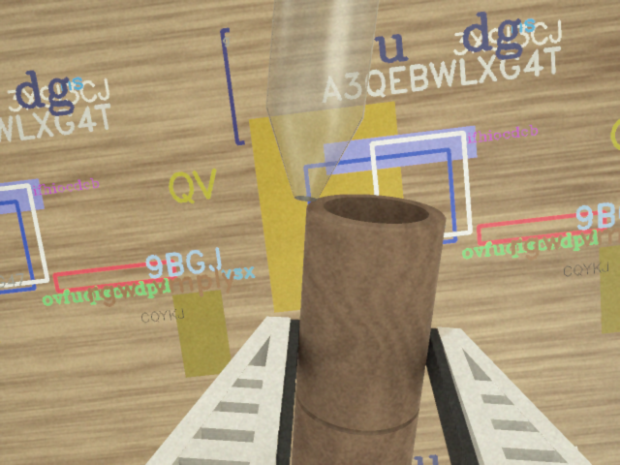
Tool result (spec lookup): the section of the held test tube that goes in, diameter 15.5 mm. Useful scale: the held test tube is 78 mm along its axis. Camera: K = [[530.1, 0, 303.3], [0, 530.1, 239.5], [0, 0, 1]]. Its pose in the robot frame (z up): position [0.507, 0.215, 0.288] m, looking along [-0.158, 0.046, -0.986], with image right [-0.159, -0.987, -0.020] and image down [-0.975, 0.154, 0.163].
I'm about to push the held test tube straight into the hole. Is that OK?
No. Swing the held test tube's rear end 3° to the left, pivoting on its leading end. Shift the held test tube 11.8 mm to the right and 2.9 mm further from the camera. Then push it straight in.
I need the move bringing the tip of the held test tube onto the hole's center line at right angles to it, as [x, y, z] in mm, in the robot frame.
[-2.3, -11.8, -2.2]
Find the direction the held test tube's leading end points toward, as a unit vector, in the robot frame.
[-0.96, 0.26, -0.14]
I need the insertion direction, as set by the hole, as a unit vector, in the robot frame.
[-0.97, 0.21, -0.14]
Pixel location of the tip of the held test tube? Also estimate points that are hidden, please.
(305, 198)
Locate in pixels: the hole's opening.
(375, 209)
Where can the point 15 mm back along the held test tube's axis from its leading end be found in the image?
(315, 105)
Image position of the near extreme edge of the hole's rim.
(378, 223)
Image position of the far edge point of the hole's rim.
(373, 197)
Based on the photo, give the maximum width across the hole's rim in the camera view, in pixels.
106
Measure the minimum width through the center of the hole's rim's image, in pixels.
25
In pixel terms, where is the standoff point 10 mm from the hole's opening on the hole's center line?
(381, 150)
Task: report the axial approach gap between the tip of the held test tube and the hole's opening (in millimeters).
1.6
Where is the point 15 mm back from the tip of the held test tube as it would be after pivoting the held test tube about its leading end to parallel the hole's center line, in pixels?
(311, 105)
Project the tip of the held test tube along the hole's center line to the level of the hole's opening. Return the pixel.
(305, 207)
